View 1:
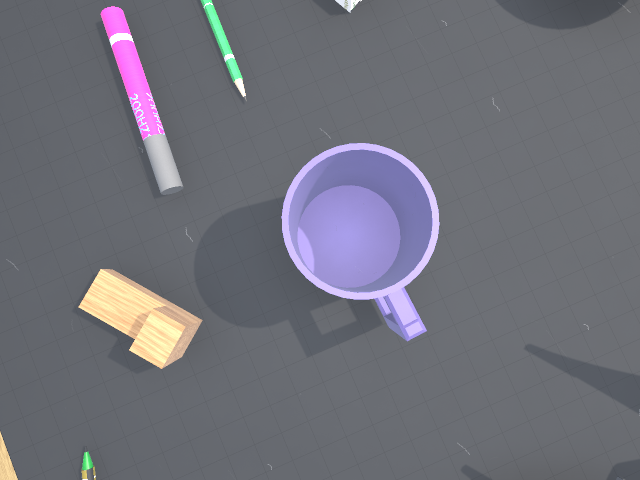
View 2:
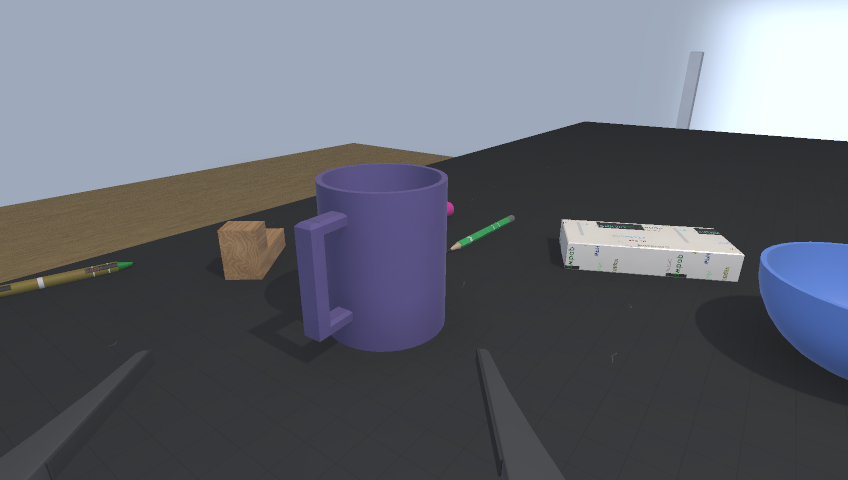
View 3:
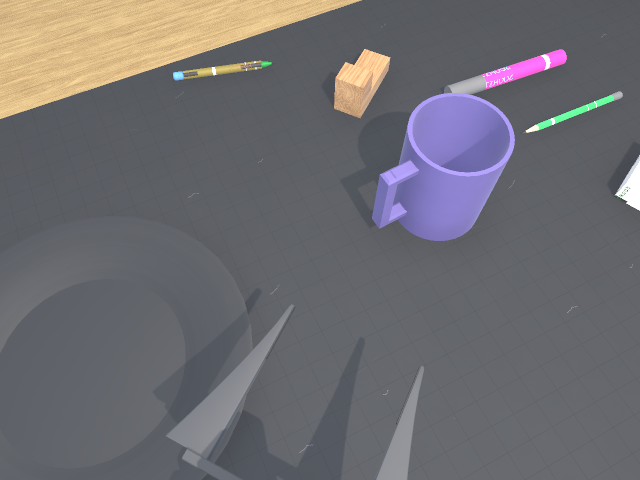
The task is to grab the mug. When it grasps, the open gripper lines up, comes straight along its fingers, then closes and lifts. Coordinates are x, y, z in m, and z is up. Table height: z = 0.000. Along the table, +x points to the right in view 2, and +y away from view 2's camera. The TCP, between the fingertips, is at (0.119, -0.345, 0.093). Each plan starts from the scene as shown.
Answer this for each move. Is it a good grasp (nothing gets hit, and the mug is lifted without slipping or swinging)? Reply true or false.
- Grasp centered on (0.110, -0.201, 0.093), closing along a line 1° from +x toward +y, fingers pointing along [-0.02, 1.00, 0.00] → false
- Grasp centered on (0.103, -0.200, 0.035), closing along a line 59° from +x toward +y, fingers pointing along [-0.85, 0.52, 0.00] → false
